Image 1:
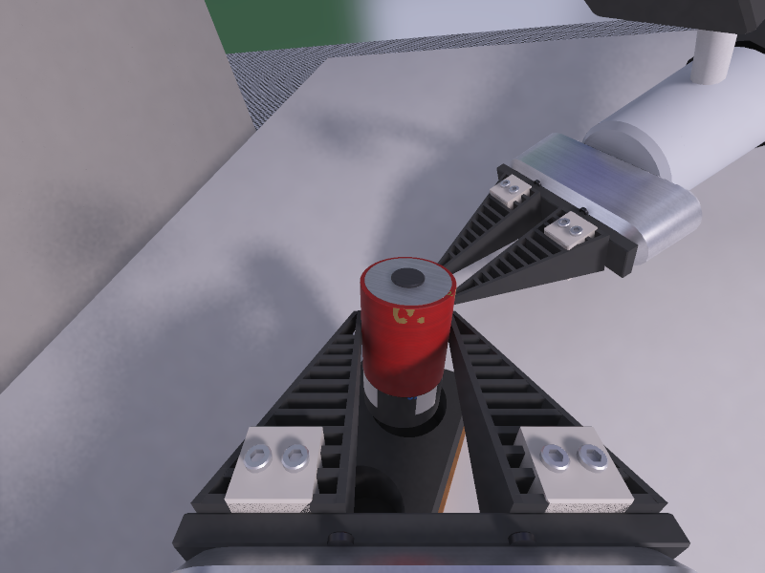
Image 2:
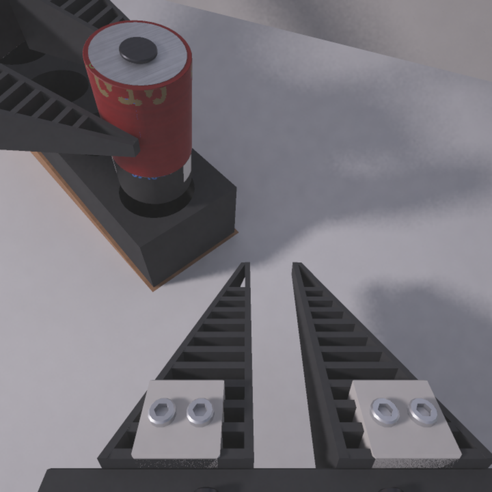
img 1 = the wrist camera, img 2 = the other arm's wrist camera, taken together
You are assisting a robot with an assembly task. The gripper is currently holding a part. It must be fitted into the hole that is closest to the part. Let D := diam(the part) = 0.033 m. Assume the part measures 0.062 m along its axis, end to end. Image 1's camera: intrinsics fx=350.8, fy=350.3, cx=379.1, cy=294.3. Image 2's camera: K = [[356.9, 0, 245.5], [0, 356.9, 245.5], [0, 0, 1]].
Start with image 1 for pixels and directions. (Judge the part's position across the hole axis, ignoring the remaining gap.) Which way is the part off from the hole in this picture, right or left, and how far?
Left, 2.7 mm
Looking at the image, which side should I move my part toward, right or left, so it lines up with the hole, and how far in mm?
Right, 2.7 mm
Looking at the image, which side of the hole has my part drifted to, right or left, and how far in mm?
Left, 2.7 mm
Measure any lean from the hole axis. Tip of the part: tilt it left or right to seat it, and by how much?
Right by 4.1°
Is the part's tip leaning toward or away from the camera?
It's leaning toward the camera.
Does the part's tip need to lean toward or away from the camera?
It needs to lean away from the camera.
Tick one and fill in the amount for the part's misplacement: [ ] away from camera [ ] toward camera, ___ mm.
Toward camera, 1.4 mm
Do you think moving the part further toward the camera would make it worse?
Yes
